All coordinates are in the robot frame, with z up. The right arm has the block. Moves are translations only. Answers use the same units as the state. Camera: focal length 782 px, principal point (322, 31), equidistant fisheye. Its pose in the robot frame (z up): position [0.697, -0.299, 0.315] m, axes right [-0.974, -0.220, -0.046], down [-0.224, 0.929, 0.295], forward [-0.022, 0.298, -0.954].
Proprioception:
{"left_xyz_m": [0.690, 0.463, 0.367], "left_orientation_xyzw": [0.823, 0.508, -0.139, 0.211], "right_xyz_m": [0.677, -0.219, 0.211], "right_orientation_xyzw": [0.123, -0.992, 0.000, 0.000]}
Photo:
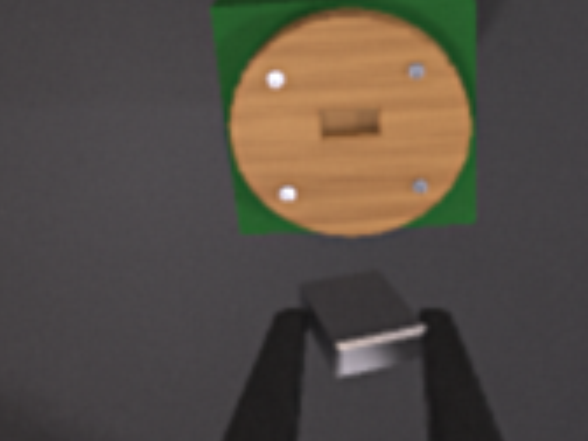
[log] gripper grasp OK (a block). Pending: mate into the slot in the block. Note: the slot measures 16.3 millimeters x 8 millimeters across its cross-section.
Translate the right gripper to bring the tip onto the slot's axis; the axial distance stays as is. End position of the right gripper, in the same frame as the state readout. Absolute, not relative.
[0.675, -0.213, 0.211]
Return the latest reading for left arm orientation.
[0.823, 0.508, -0.139, 0.211]
